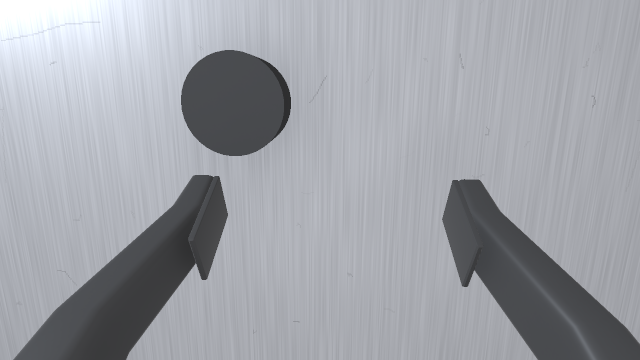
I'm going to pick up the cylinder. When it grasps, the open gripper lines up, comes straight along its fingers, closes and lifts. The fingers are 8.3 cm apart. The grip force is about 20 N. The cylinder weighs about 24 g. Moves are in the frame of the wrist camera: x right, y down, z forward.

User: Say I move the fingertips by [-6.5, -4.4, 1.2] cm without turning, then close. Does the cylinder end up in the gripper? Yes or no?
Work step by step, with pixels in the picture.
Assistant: Open fingertips: [71, 86] and [273, 88]
Their height above the table: 1.0 cm
Way in: a finger hits the cylinder at [276, 132].
Answer: No
